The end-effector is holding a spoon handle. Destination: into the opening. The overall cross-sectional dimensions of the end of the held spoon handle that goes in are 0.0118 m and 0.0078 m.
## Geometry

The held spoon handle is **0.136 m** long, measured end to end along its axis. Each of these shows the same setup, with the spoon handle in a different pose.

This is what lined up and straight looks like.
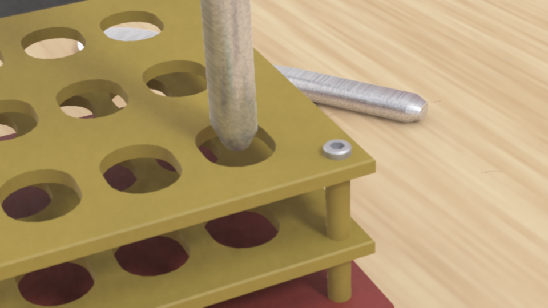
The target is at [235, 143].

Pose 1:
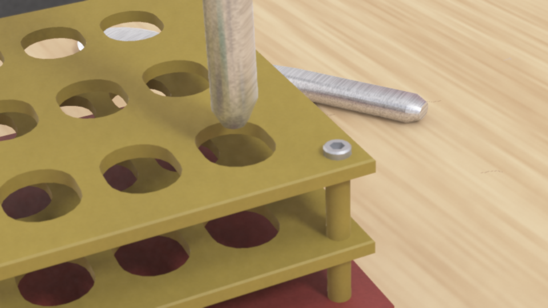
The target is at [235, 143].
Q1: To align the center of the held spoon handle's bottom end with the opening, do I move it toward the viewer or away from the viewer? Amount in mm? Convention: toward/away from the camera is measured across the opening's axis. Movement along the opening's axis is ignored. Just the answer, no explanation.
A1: toward, 0.1 mm
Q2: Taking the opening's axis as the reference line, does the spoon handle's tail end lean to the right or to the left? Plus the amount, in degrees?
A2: 0 degrees
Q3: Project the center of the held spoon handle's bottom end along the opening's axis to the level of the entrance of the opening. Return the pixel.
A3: [237, 142]
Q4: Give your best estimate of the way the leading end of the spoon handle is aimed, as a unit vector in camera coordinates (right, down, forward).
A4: [0.04, 0.86, 0.51]

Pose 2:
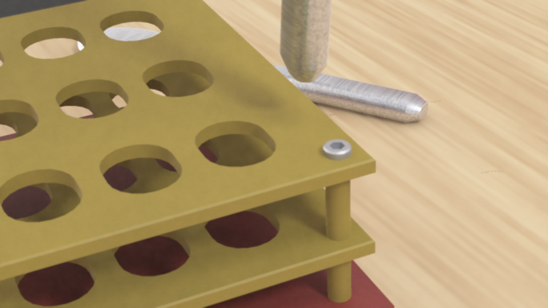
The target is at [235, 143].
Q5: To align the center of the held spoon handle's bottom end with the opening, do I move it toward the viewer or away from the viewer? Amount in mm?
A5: toward, 8.3 mm
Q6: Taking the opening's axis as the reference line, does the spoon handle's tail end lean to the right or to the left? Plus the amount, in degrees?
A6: right, 4 degrees
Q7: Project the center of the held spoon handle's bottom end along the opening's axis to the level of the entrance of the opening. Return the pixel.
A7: [304, 119]
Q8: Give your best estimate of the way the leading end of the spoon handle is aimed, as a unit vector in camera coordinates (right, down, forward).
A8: [-0.03, 0.83, 0.55]

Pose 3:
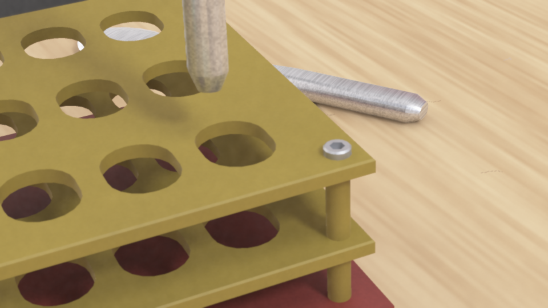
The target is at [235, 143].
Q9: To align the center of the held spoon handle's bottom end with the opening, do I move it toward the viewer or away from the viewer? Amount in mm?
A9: toward, 3.7 mm
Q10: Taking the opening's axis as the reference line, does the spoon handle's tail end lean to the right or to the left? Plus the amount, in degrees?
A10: right, 1 degree
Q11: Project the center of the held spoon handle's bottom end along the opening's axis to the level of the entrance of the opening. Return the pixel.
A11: [212, 135]
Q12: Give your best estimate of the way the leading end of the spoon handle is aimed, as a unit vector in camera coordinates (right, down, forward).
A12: [0.04, 0.93, 0.38]

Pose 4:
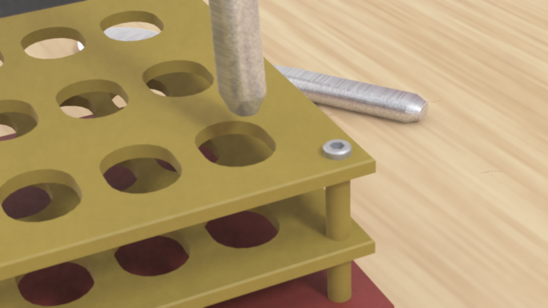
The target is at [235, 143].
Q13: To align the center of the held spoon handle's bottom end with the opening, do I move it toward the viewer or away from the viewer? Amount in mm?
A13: toward, 3.4 mm
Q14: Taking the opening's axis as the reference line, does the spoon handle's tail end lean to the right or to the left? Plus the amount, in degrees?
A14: left, 2 degrees
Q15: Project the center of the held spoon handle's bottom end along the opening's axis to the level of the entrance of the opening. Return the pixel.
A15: [245, 134]
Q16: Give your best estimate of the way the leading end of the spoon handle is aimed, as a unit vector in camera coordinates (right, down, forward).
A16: [0.08, 0.92, 0.39]

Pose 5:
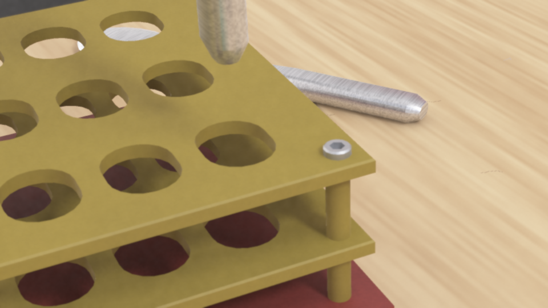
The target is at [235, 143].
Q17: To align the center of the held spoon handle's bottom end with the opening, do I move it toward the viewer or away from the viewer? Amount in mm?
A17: toward, 1.3 mm
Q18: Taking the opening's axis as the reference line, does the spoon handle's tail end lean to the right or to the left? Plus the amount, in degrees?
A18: 0 degrees
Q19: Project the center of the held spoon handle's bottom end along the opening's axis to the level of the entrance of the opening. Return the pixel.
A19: [231, 140]
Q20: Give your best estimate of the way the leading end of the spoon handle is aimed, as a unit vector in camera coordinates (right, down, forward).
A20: [0.05, 0.86, 0.51]

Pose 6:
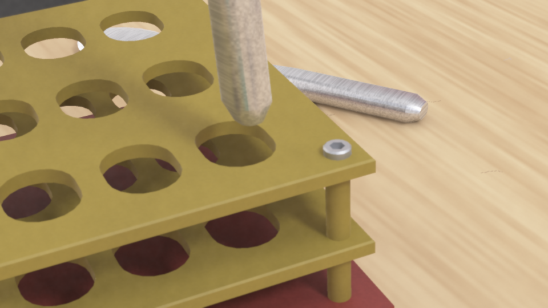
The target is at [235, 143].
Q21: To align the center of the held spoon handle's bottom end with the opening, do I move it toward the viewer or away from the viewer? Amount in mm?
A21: away, 5.6 mm
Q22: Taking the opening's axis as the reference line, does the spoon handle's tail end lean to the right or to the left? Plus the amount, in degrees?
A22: left, 3 degrees
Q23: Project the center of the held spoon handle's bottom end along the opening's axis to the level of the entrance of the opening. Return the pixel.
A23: [251, 156]
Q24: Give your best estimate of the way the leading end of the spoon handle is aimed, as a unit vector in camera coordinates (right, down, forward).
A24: [0.11, 0.90, 0.42]

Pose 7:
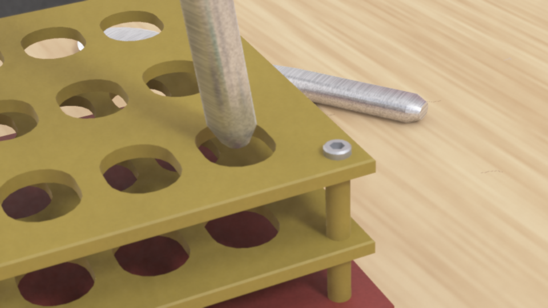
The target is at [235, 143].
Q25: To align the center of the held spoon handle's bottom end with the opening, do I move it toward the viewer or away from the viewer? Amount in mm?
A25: toward, 0.4 mm
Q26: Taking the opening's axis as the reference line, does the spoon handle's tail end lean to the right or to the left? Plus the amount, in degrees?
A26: left, 6 degrees
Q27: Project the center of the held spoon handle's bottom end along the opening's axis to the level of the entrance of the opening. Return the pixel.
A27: [234, 142]
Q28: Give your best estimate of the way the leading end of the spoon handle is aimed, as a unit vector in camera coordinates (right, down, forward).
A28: [0.15, 0.84, 0.52]
